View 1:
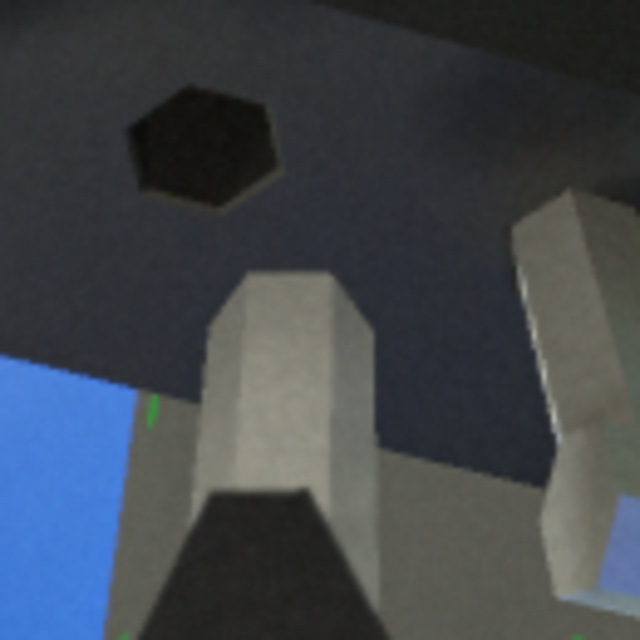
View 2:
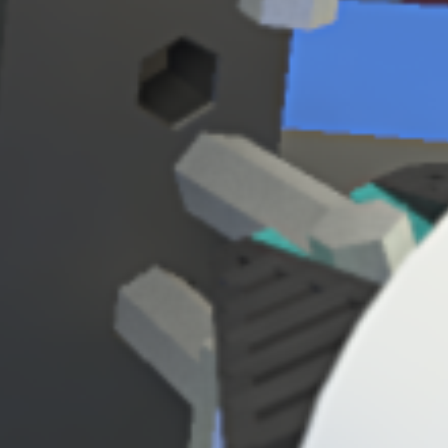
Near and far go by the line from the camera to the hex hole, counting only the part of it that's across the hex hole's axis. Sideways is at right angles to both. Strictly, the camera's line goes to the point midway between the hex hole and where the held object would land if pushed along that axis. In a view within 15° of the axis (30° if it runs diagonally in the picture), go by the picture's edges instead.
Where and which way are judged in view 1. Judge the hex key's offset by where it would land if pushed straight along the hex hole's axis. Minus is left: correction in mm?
-4 mm
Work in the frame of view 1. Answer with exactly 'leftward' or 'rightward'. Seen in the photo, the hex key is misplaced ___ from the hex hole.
rightward
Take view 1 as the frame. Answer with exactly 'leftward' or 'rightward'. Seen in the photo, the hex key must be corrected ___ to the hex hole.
leftward
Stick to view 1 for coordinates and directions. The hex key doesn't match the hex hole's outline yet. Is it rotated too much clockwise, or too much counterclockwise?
It's rotated too much counterclockwise.
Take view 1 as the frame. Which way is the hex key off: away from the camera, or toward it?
away
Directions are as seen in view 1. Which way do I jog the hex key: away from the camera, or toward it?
toward
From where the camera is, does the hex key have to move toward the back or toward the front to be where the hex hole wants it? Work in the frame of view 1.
front
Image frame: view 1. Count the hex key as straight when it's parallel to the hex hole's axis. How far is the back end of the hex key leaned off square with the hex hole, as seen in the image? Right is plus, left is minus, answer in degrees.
-5°
